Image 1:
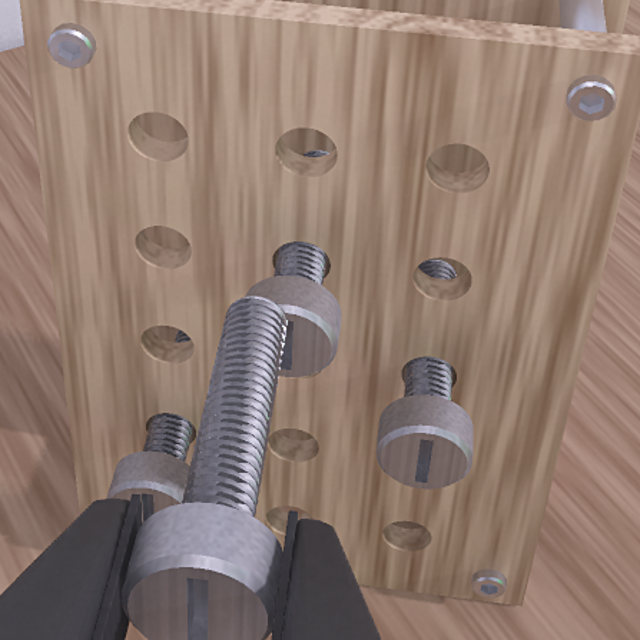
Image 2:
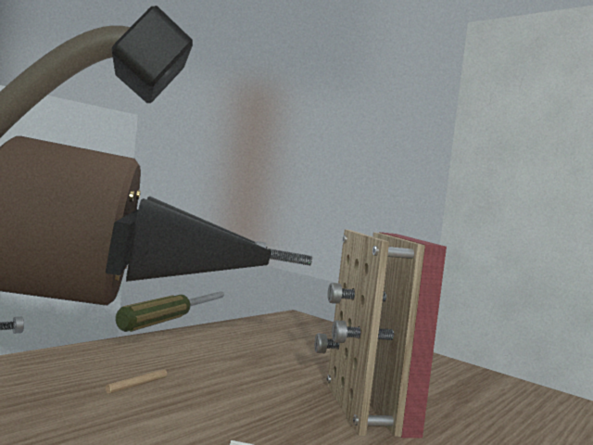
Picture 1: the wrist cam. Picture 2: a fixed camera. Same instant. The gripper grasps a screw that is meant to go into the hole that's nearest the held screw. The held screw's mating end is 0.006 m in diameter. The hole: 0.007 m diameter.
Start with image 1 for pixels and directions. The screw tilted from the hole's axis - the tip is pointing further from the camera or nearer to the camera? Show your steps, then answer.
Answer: If it were straight, the screw would be seen about 47° from end-on
It's seen about 42° from end-on
Its back end leans 47 - 42 = 5° nearer to the camera, so its tip points further from the camera
So: Further
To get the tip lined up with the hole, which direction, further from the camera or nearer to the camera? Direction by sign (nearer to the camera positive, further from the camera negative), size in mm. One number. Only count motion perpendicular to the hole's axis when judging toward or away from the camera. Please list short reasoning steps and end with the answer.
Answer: Image 1: tip at (256, 318), hole at (306, 152)
Image 2: tip at (311, 260), hole at (356, 264)
Let g be the gap along the axis, d the offset away from image 1's camera, and s the offset to the right in image 1
s ≈ -1.4 mm
In image 1 it looks 16.3 mm out along the axis: 0.62 g + 0.78 d + 0.01 s = 16.3
In image 2 it looks 24.9 mm out along the axis: 0.95 g + 0.08 d - 0.3 s = 24.9
Solving: g = 25.7 mm, d = 0.5 mm
So: 0.5
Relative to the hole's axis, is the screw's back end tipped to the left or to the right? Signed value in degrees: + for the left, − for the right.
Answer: -1
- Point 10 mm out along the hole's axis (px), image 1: (294, 211)
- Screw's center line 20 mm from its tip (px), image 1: (223, 483)
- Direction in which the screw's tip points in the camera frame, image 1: [0.09, -0.50, 0.86]
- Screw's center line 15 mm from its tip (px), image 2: (284, 256)
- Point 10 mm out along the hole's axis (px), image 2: (339, 263)
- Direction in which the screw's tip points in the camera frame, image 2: [0.96, 0.18, 0.22]
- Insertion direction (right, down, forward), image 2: [0.98, 0.10, 0.19]
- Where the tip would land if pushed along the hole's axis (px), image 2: (355, 264)
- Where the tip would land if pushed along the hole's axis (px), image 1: (293, 152)
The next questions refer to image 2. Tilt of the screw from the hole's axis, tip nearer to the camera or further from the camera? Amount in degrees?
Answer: 2° further
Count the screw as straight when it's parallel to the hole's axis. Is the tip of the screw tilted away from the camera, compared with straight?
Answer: Yes
